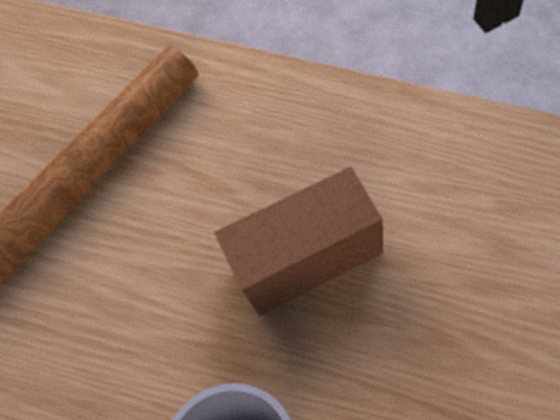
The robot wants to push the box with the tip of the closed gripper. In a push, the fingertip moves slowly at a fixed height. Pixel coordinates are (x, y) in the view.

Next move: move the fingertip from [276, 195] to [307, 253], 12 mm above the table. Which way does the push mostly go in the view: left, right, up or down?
down

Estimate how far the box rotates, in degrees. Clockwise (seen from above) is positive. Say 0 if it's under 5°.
0
